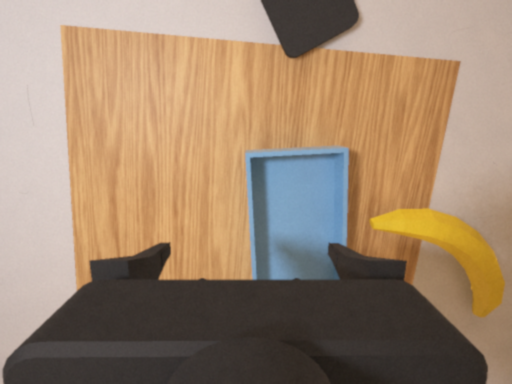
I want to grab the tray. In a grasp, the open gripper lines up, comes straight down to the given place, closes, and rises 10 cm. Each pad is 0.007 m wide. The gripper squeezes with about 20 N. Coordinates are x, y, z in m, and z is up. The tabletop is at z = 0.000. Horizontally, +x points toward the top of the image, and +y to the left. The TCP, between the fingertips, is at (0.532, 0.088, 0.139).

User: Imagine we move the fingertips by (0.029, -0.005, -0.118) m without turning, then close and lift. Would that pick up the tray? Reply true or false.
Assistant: true

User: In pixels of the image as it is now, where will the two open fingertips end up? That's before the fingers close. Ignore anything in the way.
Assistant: (208, 167) and (302, 168)

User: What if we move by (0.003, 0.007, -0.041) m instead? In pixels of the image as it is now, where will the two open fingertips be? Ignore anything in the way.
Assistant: (176, 219) and (303, 220)

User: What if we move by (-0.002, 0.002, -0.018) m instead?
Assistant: (175, 239) and (317, 239)

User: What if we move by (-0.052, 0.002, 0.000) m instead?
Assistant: (172, 328) and (319, 328)

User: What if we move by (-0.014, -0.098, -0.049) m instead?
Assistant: (321, 237) and (439, 238)
